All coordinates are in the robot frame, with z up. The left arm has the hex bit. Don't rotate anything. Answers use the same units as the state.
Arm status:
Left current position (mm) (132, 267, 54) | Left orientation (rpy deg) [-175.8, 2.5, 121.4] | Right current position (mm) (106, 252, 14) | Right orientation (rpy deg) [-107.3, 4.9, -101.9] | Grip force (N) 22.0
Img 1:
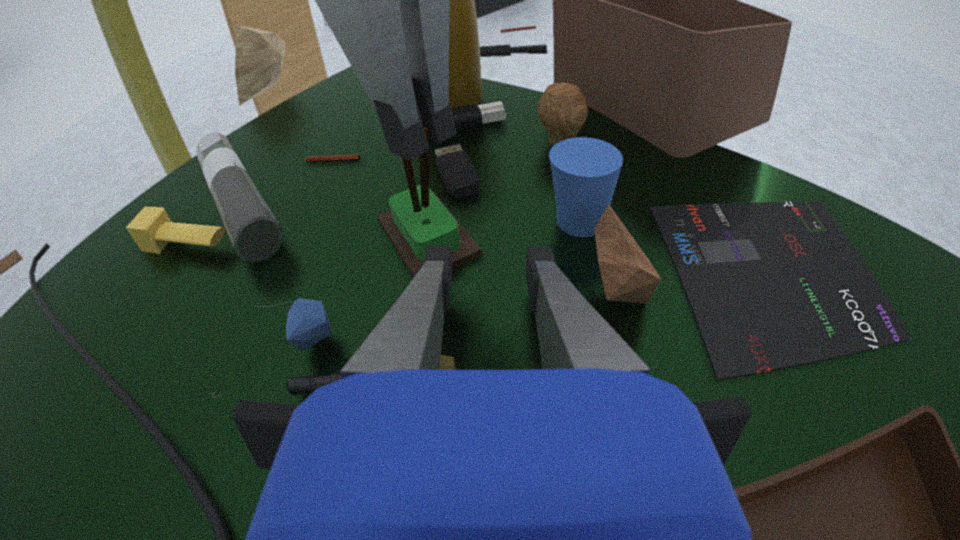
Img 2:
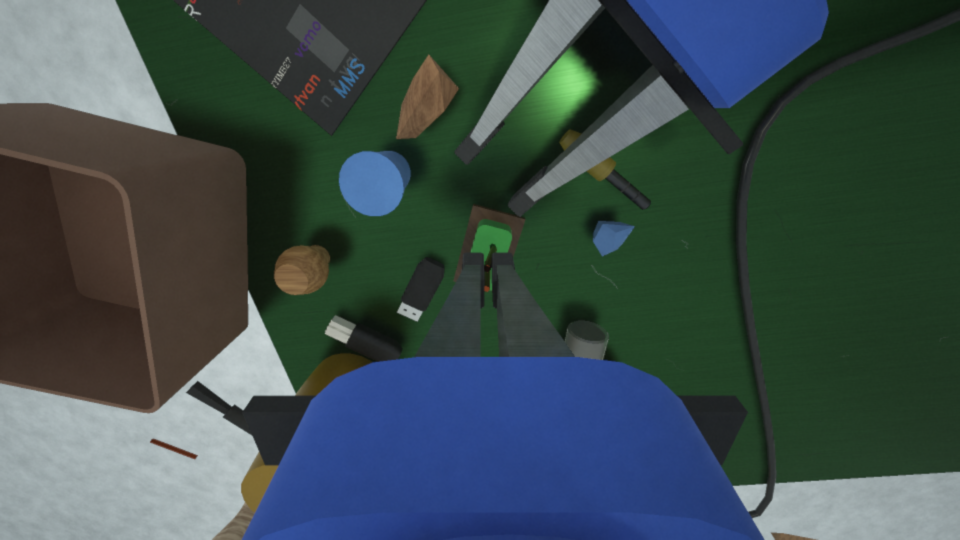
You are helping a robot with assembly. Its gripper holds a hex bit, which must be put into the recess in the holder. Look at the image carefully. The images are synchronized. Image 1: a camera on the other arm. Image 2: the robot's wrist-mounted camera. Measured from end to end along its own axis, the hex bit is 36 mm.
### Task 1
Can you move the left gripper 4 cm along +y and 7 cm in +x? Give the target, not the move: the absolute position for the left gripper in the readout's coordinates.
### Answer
(202, 307, 54)

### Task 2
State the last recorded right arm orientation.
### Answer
[-107.3, 4.9, -101.9]
